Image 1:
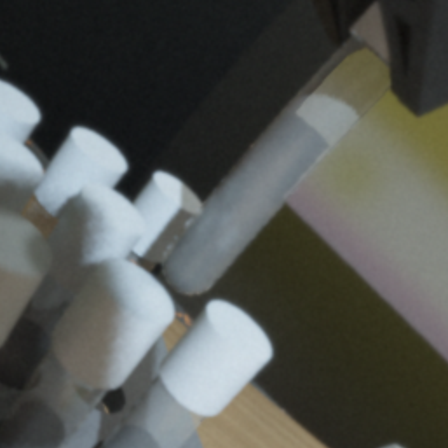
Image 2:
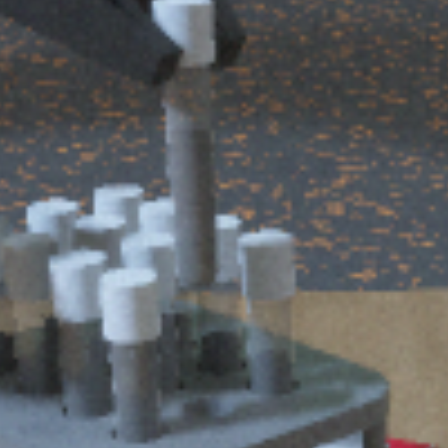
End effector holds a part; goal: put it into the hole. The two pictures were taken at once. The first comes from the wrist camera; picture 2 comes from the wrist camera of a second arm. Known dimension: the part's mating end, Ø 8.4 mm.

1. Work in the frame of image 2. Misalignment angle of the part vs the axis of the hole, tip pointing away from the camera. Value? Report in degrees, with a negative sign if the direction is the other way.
0.0
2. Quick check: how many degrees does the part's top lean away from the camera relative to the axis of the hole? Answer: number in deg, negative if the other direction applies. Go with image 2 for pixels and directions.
0.0
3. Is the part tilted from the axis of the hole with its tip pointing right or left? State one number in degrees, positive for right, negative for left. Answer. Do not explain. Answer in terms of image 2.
0.2
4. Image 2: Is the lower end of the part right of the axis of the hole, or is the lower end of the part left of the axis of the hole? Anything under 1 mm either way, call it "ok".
ok
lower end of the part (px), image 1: [174, 285]
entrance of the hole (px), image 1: [98, 387]
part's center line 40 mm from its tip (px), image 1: [363, 69]
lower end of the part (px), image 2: [199, 291]
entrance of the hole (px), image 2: [208, 408]
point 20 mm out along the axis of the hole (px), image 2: [202, 308]
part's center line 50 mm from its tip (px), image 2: [183, 18]
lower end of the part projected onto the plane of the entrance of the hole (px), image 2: [205, 407]
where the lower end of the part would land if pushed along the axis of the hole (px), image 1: [95, 387]
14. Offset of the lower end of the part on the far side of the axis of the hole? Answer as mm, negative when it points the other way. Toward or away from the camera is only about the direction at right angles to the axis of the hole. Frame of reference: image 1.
-0.4
